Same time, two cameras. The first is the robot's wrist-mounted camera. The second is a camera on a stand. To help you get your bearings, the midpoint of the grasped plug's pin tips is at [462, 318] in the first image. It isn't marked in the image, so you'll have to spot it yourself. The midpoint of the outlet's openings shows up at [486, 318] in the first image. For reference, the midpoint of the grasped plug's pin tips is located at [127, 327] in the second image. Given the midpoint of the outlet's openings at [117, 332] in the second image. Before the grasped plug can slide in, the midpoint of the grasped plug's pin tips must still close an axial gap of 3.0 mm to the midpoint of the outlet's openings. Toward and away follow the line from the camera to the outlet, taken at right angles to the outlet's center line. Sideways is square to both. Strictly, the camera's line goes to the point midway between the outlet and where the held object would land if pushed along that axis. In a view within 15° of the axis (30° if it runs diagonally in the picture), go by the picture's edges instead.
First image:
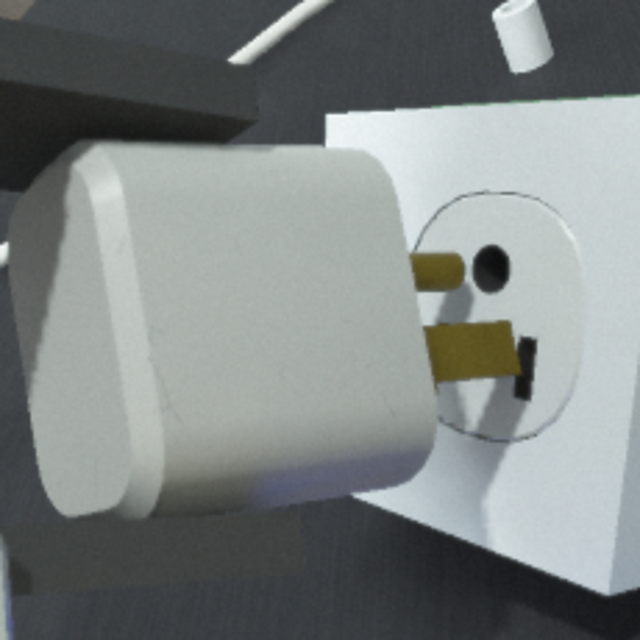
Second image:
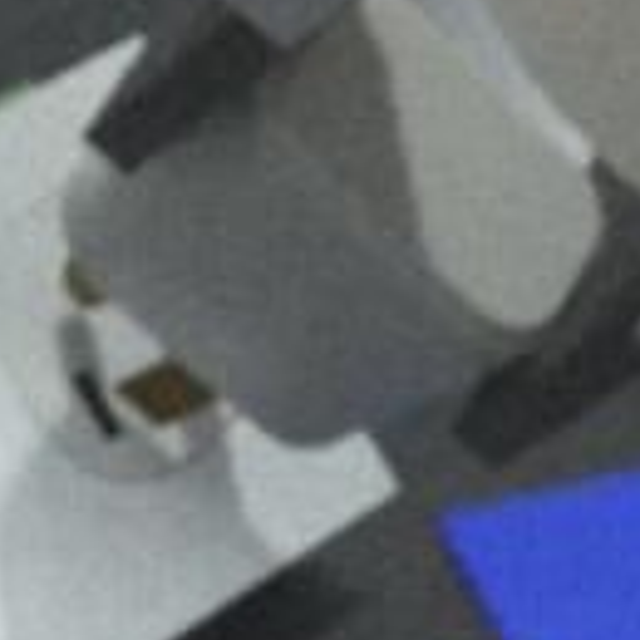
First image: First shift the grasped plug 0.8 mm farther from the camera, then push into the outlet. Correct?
No. That move goes the wrong way. Twist the grasped plug 22° clockwise, as seen from its back end. Move the grasped plug 0.8 mm closer to the camera. Then slide it straight in.
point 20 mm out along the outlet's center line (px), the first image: [357, 331]
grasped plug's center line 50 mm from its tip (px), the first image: [99, 342]
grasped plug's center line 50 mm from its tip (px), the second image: [421, 173]
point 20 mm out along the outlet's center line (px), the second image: [231, 278]
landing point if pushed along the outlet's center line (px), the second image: [110, 335]
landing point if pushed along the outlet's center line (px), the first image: [481, 316]
